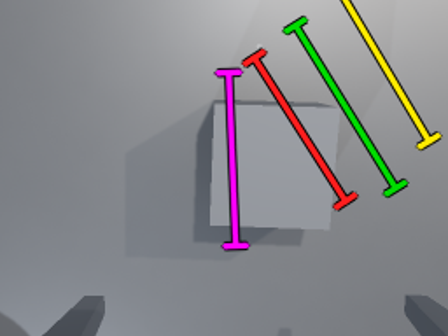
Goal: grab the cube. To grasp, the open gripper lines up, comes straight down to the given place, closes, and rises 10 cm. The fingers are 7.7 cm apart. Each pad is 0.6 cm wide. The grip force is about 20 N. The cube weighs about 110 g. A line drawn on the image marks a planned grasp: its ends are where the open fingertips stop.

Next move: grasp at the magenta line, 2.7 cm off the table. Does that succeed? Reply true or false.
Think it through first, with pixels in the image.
Open fingertips: [228, 72] and [235, 245]
Way in: clear.
The fingers overlap it by 2.3 cm from their tips.
Width at the pads: 4.9 cm
Once gripped, the pads press on it head-on.
Weight: about 110 g
Center of mass: [267, 159], 1.6 cm horizontally from the middle of where it's gripped
The pads can hold that.
Answer: true
